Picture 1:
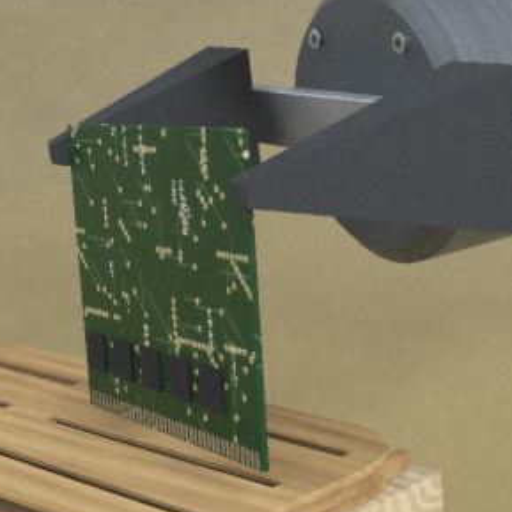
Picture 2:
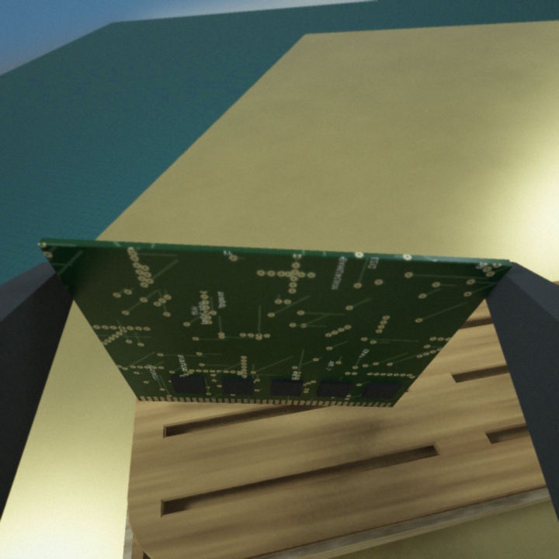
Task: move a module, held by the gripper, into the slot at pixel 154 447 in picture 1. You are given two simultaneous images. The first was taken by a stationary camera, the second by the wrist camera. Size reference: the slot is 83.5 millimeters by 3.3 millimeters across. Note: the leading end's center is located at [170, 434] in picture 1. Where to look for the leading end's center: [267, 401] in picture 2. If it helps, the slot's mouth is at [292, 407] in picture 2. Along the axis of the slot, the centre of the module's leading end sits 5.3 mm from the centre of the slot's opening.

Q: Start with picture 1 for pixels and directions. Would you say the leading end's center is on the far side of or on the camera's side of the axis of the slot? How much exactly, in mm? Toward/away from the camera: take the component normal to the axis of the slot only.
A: 7.2 mm to the camera's side
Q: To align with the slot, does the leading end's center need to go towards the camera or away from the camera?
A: Away
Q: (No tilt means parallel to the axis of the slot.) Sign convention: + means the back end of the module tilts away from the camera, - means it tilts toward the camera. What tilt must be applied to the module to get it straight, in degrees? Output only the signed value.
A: -4
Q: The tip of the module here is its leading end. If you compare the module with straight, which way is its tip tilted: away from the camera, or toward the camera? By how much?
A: Toward the camera, 4 degrees
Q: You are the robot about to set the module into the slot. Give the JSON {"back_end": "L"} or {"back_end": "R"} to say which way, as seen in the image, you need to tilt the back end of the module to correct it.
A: {"back_end": "L"}
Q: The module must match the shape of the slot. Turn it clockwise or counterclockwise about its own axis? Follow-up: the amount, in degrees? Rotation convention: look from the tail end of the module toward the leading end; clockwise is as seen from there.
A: 11° counterclockwise
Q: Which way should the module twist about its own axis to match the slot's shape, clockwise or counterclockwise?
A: Counterclockwise
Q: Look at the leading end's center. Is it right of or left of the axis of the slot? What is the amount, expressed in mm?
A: 4.0 mm right
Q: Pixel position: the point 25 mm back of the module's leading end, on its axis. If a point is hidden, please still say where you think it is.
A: [163, 326]
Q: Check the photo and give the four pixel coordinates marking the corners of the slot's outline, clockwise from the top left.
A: [45, 418], [56, 415], [283, 481], [272, 486]
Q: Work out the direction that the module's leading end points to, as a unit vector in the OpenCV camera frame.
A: [0.05, 0.98, 0.18]
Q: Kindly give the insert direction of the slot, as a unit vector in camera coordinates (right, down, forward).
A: [0.08, 0.96, 0.26]
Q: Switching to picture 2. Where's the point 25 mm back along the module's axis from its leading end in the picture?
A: [271, 367]
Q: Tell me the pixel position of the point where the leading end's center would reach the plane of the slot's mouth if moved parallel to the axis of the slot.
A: [267, 408]
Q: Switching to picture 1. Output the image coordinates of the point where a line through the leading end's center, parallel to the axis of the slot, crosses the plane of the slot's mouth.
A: [173, 455]
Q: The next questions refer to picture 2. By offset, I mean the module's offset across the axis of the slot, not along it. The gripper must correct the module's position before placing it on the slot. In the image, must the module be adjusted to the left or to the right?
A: To the right
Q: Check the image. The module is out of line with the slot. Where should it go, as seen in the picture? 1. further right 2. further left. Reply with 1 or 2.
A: 1
